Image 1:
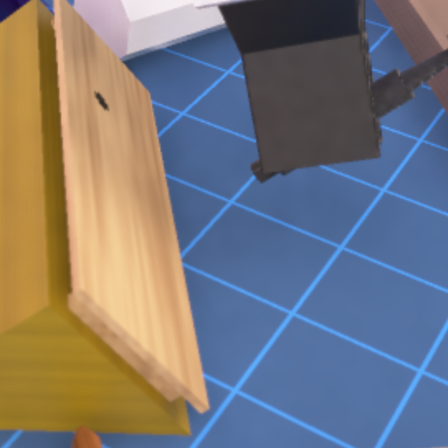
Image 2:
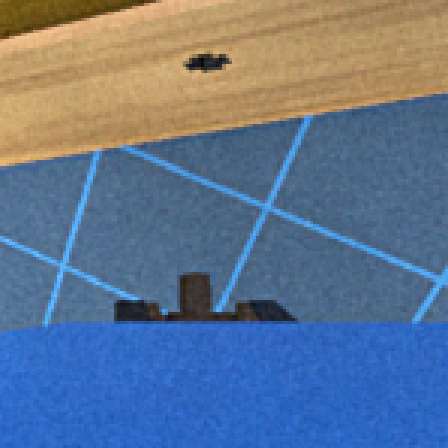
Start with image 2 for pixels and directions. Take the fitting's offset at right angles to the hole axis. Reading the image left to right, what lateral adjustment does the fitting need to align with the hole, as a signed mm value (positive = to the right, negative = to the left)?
+2.2 mm
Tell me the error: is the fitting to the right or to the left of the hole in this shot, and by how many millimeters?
To the left, 2.2 millimeters
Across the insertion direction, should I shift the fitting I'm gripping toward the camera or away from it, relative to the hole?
I should shift it toward the camera.
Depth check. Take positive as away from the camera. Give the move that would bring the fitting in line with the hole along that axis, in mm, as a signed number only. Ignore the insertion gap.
-28.9
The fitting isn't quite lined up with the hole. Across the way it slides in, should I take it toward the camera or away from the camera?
toward
